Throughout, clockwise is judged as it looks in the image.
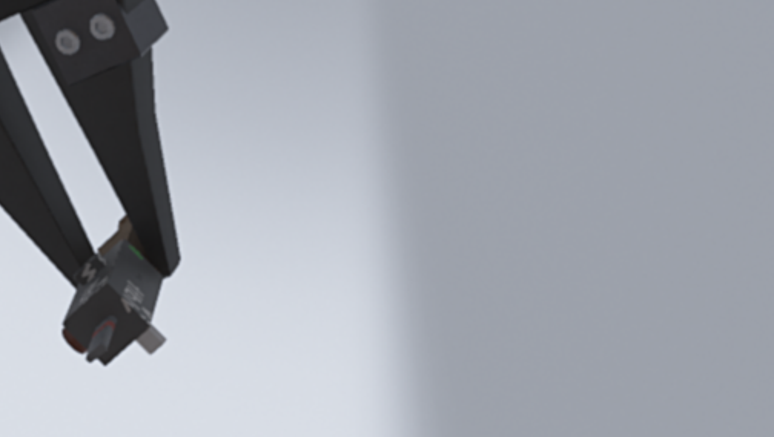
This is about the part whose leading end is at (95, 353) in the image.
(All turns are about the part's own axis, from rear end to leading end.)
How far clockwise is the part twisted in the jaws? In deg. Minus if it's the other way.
-19

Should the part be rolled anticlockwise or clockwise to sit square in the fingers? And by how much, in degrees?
19° clockwise
